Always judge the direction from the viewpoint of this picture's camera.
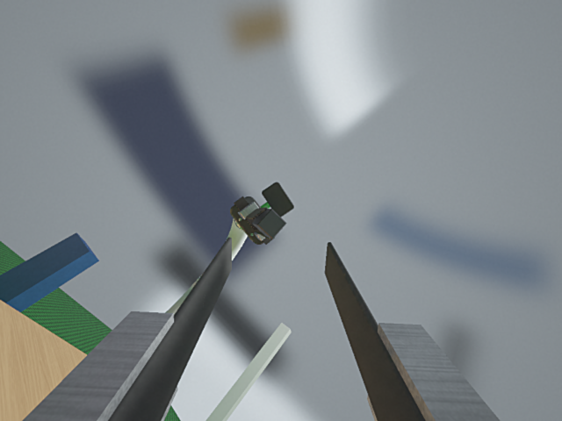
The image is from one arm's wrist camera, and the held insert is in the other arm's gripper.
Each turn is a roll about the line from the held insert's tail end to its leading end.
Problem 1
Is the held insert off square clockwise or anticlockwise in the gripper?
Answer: anticlockwise
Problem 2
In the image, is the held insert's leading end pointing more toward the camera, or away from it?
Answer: toward
